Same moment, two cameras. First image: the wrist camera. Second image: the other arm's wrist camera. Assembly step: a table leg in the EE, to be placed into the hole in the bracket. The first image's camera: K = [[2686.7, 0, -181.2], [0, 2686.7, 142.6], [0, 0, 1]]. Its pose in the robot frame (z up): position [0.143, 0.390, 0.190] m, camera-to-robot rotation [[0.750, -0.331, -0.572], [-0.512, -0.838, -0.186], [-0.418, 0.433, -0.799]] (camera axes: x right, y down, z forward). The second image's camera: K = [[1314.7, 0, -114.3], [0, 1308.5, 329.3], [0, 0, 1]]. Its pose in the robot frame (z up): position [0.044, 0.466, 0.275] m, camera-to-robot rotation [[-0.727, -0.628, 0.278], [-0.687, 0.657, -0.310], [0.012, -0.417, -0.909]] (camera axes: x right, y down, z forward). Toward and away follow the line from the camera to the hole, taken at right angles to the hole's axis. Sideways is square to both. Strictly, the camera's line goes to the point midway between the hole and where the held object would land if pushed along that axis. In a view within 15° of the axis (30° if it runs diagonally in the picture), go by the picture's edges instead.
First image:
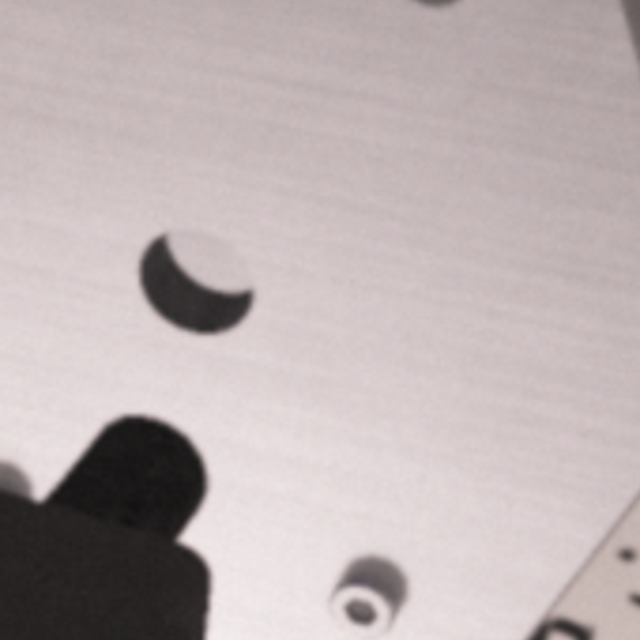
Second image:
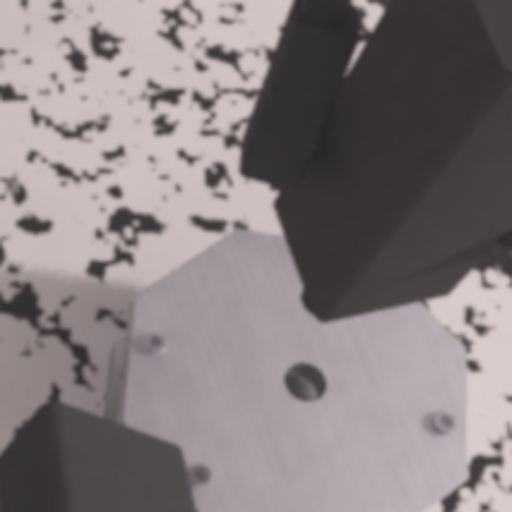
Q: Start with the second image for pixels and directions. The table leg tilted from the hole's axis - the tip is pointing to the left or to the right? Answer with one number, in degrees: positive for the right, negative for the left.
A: 2

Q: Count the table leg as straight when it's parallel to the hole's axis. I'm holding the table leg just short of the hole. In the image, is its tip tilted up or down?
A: Up

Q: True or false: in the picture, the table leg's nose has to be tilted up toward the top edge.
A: False

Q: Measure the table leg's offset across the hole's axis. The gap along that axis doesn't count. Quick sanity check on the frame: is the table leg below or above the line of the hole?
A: Above
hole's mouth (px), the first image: [196, 282]
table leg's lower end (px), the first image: [151, 468]
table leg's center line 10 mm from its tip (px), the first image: [88, 549]
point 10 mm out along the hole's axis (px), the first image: [151, 351]
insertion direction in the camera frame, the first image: [0.42, -0.43, 0.80]
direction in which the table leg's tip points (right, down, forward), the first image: [0.47, -0.37, 0.80]
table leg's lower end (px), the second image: [321, 299]
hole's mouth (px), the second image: [305, 382]
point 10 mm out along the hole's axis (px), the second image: [321, 362]
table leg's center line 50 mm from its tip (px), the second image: [415, 171]
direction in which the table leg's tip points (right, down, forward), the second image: [0.03, 0.36, 0.93]
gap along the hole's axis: 28.2 mm
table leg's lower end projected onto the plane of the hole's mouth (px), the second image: [278, 359]
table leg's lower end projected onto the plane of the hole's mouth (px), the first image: [280, 254]
